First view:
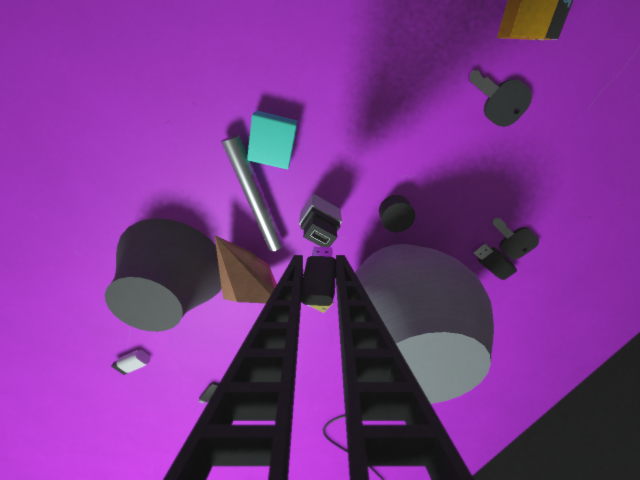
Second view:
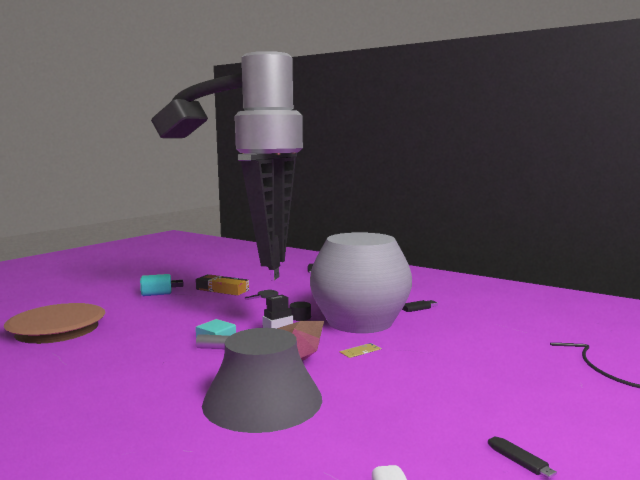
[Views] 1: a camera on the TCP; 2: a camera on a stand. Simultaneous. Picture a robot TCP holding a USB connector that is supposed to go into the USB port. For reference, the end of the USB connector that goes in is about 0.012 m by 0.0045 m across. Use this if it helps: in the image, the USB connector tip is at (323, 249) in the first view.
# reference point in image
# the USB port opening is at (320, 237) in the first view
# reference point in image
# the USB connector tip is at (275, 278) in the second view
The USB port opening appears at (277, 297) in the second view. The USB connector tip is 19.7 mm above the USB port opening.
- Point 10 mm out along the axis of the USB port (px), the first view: (320, 245)
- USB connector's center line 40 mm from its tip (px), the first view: (317, 293)
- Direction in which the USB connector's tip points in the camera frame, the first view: [0.08, -0.52, 0.85]
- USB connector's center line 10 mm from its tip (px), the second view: (274, 269)
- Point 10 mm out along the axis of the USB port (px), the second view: (277, 288)
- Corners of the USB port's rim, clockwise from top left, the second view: (270, 297), (281, 295), (283, 296), (273, 299)
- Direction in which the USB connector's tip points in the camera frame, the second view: [0.04, 0.97, 0.26]
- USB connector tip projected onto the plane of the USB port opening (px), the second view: (275, 296)
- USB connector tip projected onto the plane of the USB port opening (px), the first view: (322, 233)

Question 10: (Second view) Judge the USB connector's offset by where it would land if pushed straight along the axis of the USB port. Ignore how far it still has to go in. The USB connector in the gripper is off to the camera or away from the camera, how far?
Away from the camera, 3.0 mm.

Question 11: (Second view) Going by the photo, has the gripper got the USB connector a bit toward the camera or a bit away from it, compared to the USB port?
A bit away from the camera, 3.0 mm.

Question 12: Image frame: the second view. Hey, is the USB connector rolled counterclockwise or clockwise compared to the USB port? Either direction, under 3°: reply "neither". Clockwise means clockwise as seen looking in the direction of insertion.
Counterclockwise

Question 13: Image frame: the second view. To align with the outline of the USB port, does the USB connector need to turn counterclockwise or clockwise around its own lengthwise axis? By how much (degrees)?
Clockwise, 32°

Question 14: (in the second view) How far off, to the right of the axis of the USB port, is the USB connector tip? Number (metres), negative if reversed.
-0.0018
